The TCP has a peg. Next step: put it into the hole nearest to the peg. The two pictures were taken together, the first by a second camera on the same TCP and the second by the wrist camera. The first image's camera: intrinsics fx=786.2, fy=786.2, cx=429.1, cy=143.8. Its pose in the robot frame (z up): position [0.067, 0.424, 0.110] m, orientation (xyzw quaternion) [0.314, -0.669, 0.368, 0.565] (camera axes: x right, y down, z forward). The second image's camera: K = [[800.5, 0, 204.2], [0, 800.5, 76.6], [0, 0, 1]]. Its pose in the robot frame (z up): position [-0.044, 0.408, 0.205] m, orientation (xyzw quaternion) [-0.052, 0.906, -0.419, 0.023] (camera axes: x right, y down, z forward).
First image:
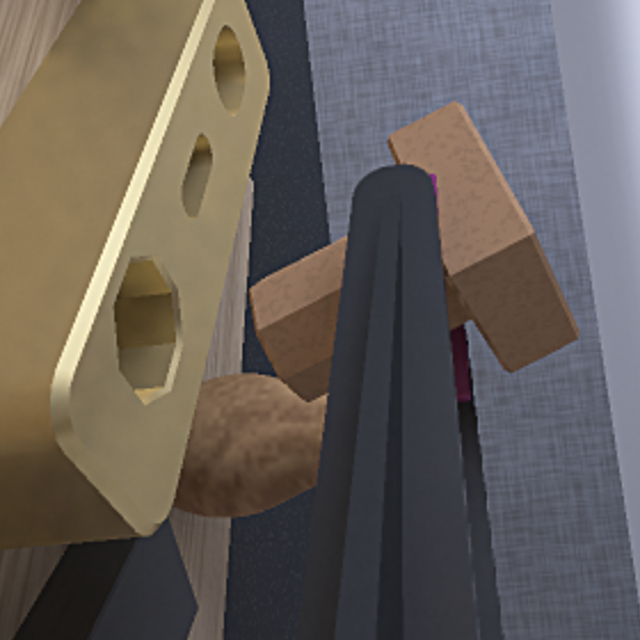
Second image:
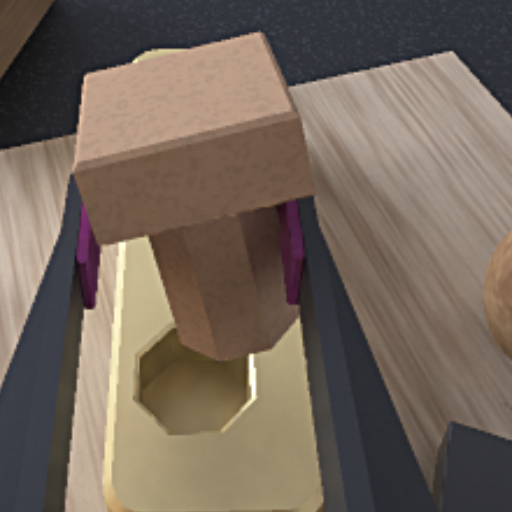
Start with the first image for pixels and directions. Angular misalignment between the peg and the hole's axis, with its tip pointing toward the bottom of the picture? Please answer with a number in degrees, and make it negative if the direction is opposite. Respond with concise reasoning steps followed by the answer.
Tip at (280, 341)
50 mm back along its center line: (509, 223)
If it were straight, that would be at (537, 310)
The difference has a component of 90.2 px toward the top of the picture
At about 5.31 px/mm, that's 90.2 / 5.31 = 17.0 mm
Its rear end leans asin(17.0 / 50) = 20° that way, so its tip points toward the bottom of the picture
=> 20
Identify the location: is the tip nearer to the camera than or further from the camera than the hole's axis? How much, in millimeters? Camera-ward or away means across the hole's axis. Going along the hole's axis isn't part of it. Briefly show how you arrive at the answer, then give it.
The first image: tip at (280, 341), hole at (151, 326)
The second image: tip at (238, 316), hole at (194, 375)
Let g be the gap along the axis, d the offset away from the first image's camera, and s the offset downward in the first image
s ≈ 5.6 mm
In the first image it looks 23.5 mm out along the axis: 0.9 g + 0.43 d - 0.01 s = 23.5
In the second image it looks 9.1 mm across the axis (right is positive): 0.78 d + 0.63 s = 9.1
Solving: g = 22.8 mm, d = 7.1 mm
=> further, 7.1 mm
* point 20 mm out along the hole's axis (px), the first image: (253, 313)
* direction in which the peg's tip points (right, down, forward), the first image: [-0.89, 0.46, 0.02]
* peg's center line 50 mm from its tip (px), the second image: (181, 101)
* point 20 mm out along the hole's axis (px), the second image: (193, 324)
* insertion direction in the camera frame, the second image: [0.00, 0.76, 0.65]
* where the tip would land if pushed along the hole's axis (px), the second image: (235, 374)
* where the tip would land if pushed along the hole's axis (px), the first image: (169, 354)
